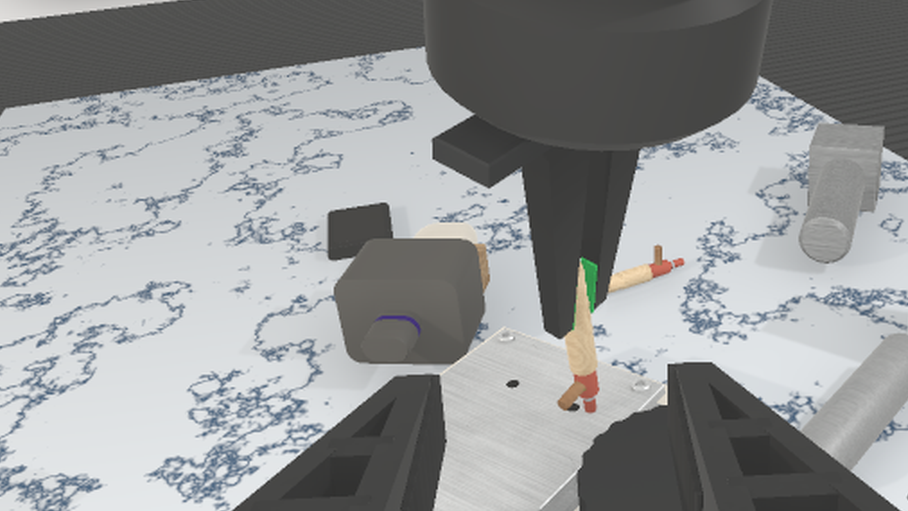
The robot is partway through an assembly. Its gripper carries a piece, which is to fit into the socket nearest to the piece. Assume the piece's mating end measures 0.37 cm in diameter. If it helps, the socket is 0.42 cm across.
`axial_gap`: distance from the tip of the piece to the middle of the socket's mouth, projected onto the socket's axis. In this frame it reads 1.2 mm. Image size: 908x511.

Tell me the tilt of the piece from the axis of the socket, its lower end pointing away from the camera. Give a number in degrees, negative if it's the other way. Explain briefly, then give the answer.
If it were straight, the piece would be seen about 52° from end-on
It's seen about 42° from end-on
Its upper end leans 52 - 42 = 10° closer to the camera, so its lower end points farther from the camera
=> 10

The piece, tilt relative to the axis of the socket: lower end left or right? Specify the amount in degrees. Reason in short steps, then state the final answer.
Lower end at [590, 408]
30 mm back along its center line: [579, 337]
If it were straight, that would be at [583, 324]
The difference has a component of 5.8 px left
At about 3.51 px/mm, that's 5.8 / 3.51 = 1.7 mm
Its upper end leans asin(1.7 / 30) = 3° that way, so its lower end points right
=> right, 3 deg

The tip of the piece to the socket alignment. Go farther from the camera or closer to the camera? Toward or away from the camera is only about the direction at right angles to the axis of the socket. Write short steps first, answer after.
Lower end at [590, 408], socket at [573, 407]
Gap along the axis ≈ 1.2 mm
Pushed straight in, it lands at [591, 412]
Its miss has a component of 6.3 px closer to the camera
Scale that way ≈ 2.05 px/mm
Offset = 6.3 / 2.05 = 3.1 mm
=> farther

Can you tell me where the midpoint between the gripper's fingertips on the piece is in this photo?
[575, 317]

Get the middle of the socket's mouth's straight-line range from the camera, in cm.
29.4 cm

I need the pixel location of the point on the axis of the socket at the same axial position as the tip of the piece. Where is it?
[572, 404]

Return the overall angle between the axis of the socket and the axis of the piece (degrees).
11 deg

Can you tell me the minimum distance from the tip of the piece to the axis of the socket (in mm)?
6.1 mm
